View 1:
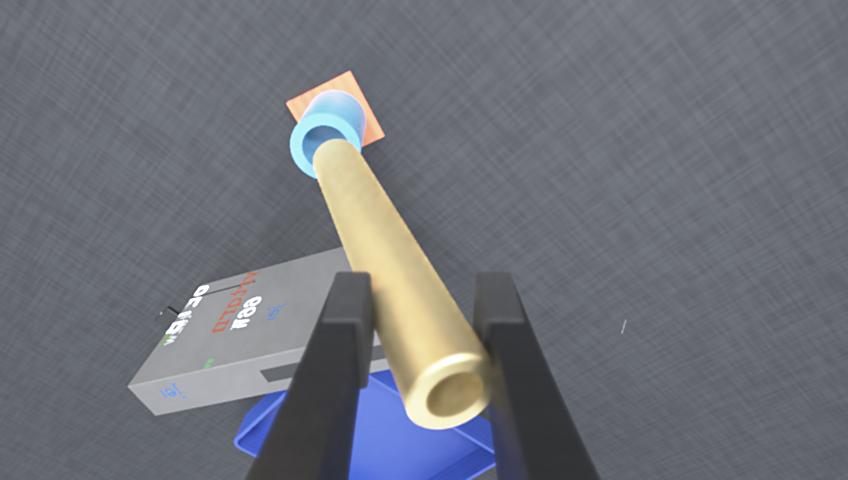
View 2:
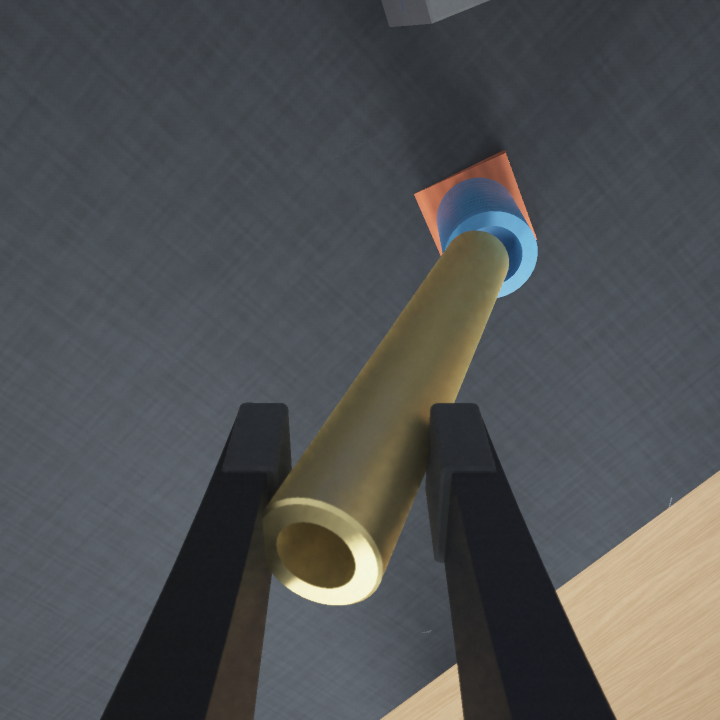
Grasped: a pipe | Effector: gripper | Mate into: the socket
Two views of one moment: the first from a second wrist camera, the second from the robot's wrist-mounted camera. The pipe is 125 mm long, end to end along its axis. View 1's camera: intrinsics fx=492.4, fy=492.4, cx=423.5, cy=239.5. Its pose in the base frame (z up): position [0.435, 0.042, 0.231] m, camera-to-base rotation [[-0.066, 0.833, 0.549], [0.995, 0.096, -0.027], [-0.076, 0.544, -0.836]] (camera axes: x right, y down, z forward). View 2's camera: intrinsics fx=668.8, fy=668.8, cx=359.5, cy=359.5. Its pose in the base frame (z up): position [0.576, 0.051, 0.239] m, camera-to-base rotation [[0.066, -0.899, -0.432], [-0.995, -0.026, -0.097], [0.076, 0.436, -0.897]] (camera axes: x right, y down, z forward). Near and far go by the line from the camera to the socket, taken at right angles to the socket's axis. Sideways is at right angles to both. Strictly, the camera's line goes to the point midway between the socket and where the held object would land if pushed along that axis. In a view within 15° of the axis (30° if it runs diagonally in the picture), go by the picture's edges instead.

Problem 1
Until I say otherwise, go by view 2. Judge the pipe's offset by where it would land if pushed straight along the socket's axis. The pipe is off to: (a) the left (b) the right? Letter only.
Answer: a
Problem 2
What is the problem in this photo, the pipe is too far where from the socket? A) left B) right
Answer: A
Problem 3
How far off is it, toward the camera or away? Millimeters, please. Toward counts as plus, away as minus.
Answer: +4.2 mm
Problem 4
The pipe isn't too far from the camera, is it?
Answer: No, it isn't.
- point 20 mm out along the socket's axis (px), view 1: (318, 165)
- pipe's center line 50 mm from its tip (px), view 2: (437, 332)
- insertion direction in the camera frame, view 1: [-0.04, -0.50, 0.87]
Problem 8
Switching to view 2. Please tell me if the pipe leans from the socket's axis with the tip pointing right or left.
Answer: right
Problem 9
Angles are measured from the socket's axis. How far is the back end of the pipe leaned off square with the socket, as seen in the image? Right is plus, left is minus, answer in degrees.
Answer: -15°
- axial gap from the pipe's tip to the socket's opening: 10.6 mm
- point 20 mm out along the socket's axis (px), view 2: (499, 281)
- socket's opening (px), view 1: (325, 148)
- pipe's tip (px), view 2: (476, 262)
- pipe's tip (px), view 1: (337, 162)
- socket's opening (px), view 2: (490, 256)
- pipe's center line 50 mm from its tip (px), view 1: (365, 218)
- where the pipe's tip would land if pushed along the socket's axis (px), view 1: (340, 152)
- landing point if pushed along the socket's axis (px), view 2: (472, 249)
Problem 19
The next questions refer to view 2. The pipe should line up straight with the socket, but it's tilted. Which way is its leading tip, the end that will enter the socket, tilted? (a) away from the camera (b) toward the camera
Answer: a
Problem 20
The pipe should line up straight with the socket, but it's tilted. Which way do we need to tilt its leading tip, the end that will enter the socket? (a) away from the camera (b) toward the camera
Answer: b
